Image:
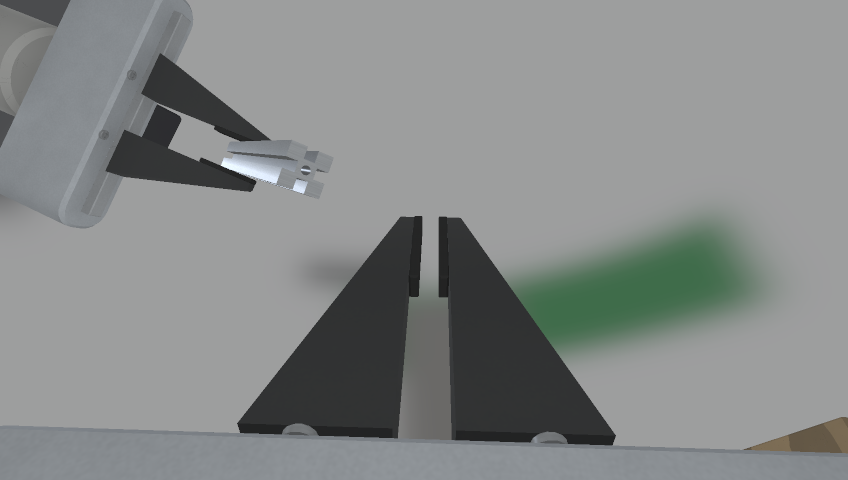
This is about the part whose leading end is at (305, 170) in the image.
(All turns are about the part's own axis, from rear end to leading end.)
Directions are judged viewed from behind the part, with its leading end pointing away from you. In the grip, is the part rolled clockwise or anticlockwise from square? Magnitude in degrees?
Clockwise, 4°
